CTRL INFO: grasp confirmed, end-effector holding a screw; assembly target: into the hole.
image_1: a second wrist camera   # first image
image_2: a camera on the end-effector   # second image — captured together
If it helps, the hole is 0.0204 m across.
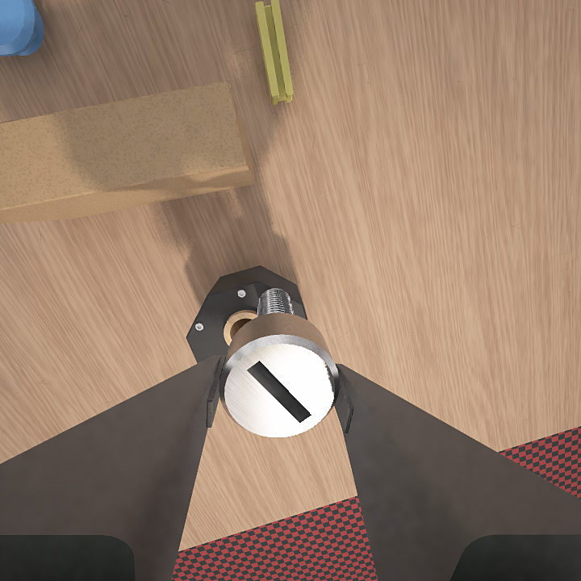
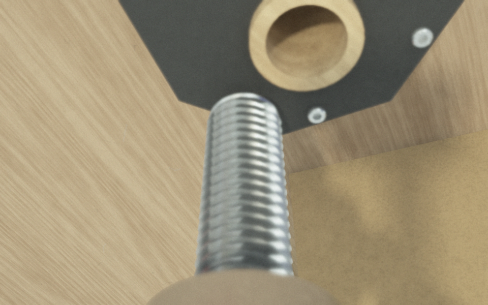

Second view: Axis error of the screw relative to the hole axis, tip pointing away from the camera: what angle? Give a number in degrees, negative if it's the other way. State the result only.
0
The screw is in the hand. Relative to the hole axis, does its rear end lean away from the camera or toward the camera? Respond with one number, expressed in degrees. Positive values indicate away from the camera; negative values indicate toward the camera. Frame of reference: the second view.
0
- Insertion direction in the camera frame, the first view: [-0.07, -0.29, 0.95]
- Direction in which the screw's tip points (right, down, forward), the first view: [-0.07, -0.29, 0.95]
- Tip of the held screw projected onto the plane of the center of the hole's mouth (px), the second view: (243, 115)
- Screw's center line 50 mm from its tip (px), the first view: (277, 343)
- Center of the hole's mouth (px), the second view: (306, 43)
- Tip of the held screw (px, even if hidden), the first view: (275, 303)
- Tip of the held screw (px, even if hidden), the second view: (243, 120)
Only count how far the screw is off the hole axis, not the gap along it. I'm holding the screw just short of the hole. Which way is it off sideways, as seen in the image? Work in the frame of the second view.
Left.
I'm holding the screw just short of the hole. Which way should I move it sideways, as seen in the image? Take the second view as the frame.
Right.
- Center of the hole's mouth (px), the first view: (246, 333)
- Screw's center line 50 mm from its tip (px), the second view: (243, 274)
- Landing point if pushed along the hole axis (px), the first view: (275, 302)
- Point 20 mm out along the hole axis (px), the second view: (314, 89)
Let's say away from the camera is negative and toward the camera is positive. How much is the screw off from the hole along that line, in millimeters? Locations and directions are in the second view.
-20.7 mm
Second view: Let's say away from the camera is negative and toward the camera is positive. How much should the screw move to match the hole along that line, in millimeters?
+20.7 mm
